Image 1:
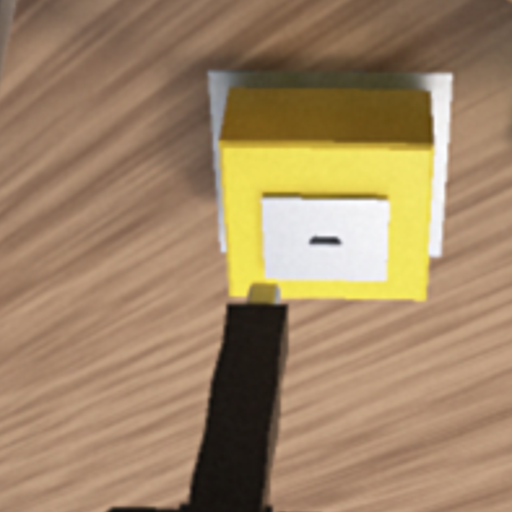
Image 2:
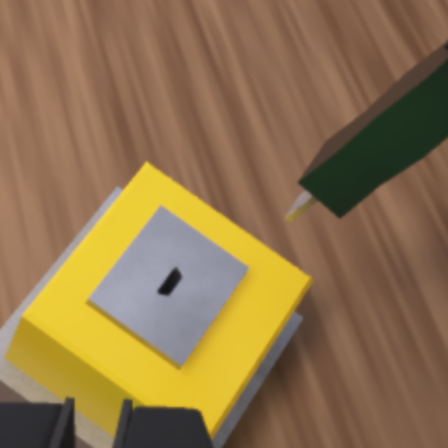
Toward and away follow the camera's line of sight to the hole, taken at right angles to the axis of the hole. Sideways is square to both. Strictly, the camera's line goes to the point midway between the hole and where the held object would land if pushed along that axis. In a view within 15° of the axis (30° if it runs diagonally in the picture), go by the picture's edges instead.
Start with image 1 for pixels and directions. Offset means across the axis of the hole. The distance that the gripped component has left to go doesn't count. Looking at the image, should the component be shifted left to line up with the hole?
No
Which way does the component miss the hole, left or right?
left
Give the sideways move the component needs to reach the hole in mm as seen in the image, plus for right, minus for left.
+7.8 mm
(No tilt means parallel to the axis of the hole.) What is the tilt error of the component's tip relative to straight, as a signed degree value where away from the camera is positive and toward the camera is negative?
+9°
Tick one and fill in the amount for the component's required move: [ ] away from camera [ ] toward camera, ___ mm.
Away from camera, 6.9 mm
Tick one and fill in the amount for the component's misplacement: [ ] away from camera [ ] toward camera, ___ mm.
Toward camera, 6.9 mm
